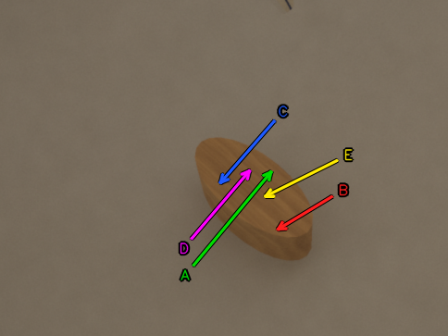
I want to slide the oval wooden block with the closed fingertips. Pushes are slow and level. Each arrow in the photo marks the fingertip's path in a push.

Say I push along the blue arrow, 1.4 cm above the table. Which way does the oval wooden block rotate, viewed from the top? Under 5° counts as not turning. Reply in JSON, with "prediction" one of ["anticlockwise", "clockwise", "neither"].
{"prediction": "anticlockwise"}
